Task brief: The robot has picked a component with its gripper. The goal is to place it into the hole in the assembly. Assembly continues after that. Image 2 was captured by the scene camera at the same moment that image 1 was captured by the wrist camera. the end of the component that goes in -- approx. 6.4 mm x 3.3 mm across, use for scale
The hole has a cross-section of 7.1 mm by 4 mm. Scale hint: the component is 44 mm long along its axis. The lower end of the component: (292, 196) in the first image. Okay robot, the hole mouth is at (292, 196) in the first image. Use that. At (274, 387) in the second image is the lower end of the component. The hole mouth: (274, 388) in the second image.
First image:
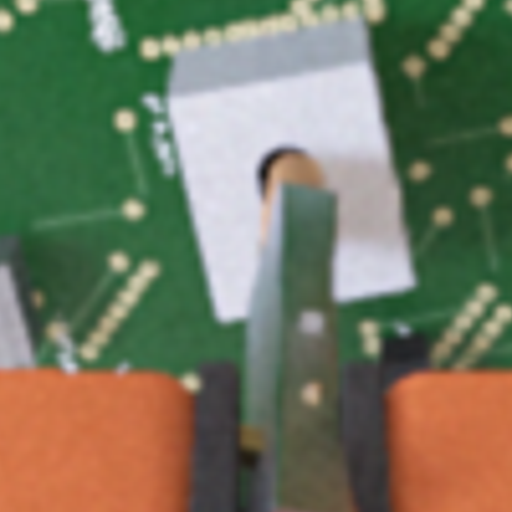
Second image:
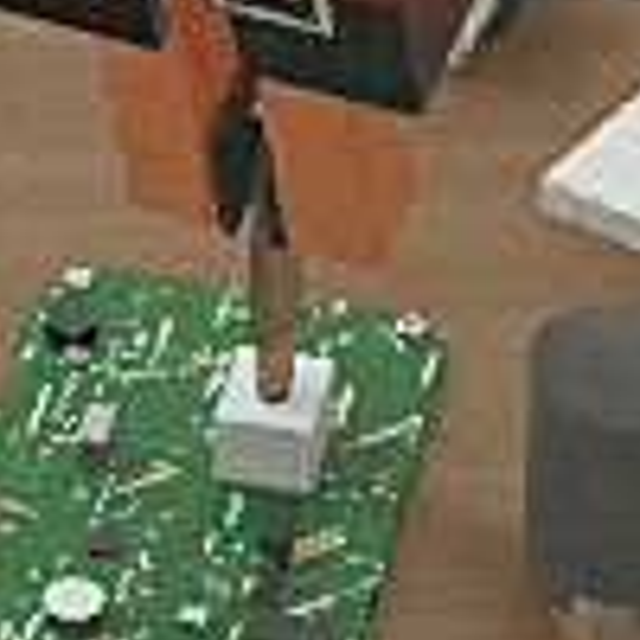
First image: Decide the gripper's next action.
Roll the component 24° counterclockwise, as seen from its tail end. Then push it straight in.
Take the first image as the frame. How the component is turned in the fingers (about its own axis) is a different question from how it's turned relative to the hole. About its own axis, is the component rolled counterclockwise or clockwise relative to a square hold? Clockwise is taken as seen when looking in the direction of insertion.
clockwise
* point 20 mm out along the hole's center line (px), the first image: (292, 341)
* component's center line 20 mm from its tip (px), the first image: (292, 342)
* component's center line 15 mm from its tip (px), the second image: (276, 291)
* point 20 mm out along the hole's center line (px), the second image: (276, 260)
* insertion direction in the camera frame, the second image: [0.04, 0.92, 0.40]
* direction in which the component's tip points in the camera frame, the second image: [0.04, 0.92, 0.40]
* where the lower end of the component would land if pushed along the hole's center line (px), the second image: (274, 388)
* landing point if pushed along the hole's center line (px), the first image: (292, 195)
